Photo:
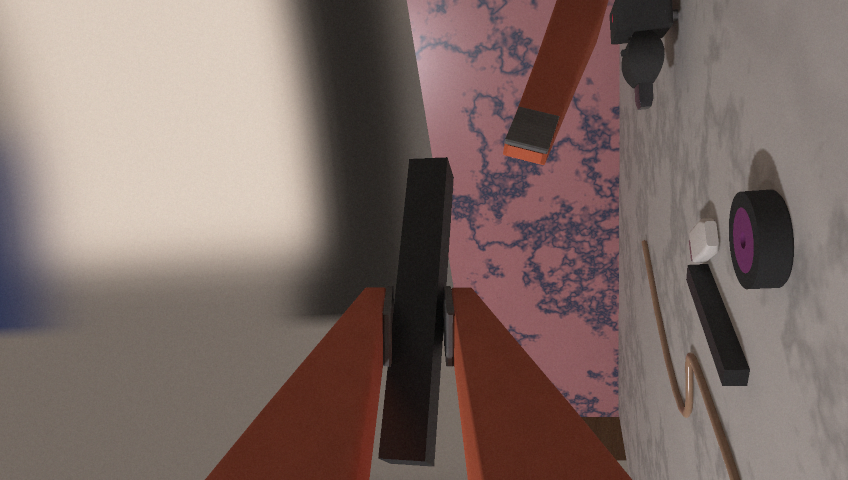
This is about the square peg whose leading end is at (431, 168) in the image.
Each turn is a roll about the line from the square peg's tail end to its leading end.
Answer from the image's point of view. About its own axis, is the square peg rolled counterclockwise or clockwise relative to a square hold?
counterclockwise
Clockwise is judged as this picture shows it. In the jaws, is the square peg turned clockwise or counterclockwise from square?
counterclockwise
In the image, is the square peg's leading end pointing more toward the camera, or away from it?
away
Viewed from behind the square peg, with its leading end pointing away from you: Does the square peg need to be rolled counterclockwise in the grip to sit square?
no
